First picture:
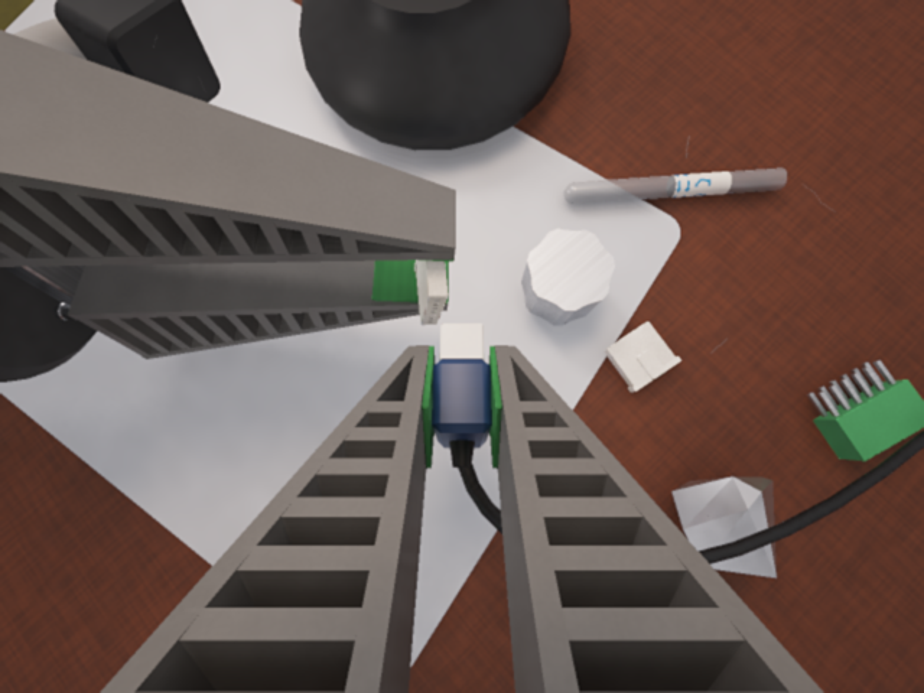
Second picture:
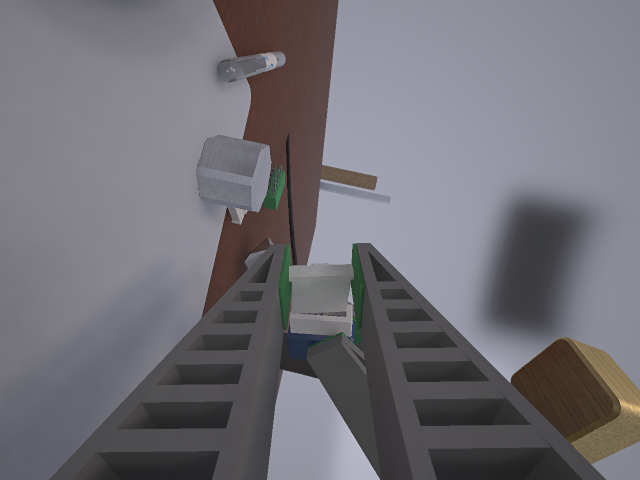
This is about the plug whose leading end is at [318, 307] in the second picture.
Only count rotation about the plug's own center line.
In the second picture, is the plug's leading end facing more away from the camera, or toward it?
Away

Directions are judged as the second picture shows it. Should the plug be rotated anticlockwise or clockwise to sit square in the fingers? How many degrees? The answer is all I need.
5 deg clockwise
